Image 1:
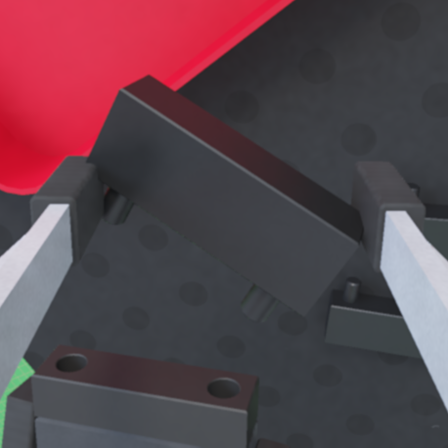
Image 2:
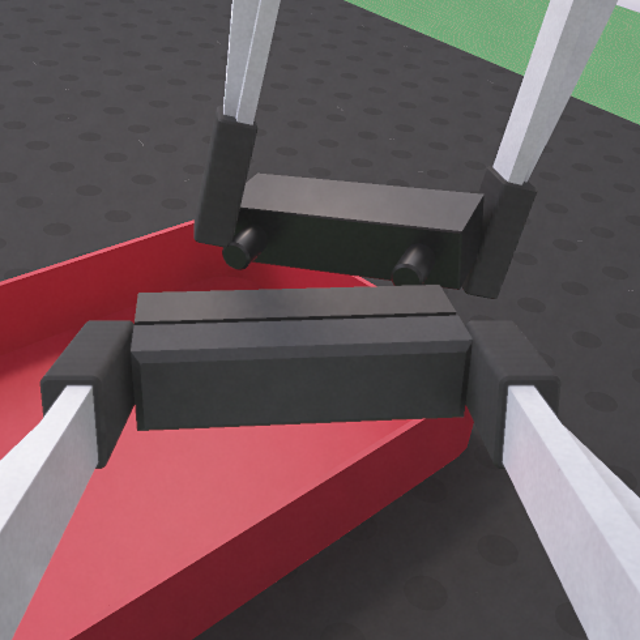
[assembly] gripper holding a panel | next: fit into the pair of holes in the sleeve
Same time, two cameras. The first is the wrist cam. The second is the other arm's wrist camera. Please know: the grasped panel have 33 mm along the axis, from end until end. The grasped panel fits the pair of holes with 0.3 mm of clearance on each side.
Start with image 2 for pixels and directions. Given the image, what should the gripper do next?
Swing the panel's rear end 29° left, pivoting on its leading end. Twist it 4° counterclockwise, as seen from its rear end. Move the panel 8 mm left and 4 mm to the near side. Then push it straight in.
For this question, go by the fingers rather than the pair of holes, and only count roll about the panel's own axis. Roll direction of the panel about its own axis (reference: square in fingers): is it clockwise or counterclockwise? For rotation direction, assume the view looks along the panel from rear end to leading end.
Clockwise
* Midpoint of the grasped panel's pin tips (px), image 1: (181, 263)
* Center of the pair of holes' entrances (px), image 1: (145, 375)
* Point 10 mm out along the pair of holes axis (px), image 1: (144, 339)
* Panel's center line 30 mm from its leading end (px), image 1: (241, 164)
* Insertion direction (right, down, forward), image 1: [-0.02, 0.95, 0.32]
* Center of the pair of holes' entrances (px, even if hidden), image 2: (290, 324)
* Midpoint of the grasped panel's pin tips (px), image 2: (317, 268)
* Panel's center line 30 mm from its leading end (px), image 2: (362, 214)
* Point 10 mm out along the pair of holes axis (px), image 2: (285, 301)
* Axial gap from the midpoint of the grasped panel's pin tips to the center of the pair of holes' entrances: 31 mm
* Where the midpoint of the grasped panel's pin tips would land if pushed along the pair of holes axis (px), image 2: (337, 331)
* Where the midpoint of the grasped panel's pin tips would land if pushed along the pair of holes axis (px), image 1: (181, 376)
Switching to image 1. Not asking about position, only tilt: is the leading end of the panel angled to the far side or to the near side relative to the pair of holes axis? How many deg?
Far side, 16°
